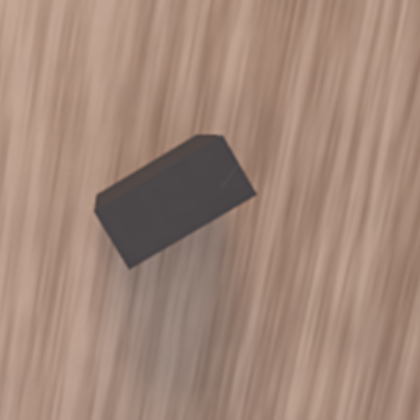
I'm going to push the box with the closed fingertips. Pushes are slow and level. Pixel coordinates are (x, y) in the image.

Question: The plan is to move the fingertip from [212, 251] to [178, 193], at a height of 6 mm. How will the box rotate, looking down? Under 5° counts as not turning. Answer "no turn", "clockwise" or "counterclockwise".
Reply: counterclockwise
